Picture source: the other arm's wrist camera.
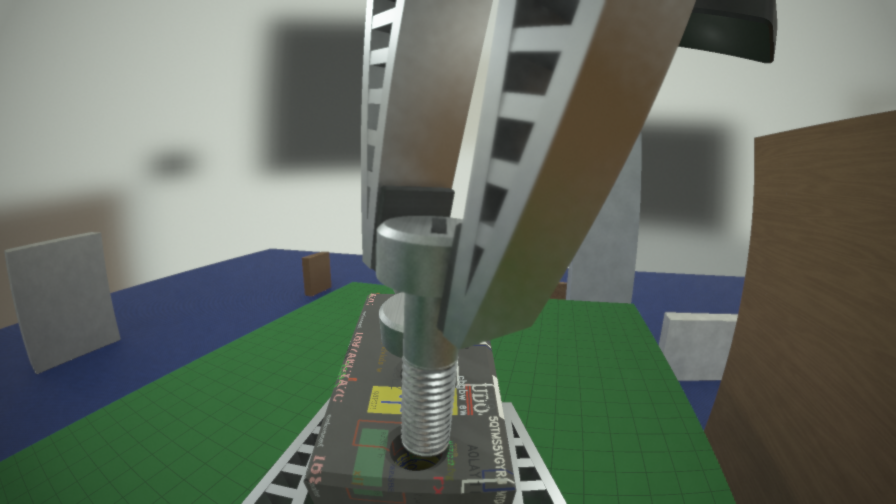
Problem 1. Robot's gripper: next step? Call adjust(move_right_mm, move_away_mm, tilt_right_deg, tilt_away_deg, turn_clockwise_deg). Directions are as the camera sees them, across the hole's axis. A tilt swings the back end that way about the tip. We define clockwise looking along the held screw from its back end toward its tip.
adjust(-2.4, -0.9, -4, -7, 0)
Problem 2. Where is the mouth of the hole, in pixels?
(416, 446)
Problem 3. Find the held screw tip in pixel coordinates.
(425, 441)
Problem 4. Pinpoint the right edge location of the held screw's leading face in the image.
(448, 440)
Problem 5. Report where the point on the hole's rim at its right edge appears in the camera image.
(443, 444)
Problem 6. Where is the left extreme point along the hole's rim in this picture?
(389, 446)
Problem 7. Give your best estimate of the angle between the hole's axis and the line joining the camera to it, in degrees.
37
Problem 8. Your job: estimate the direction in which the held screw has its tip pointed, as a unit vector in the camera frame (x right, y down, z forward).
[-0.07, 0.97, 0.25]
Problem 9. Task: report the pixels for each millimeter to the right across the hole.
4.1
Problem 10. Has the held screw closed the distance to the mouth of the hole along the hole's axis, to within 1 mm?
yes
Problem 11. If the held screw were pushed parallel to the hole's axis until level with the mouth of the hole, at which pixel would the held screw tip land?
(425, 443)
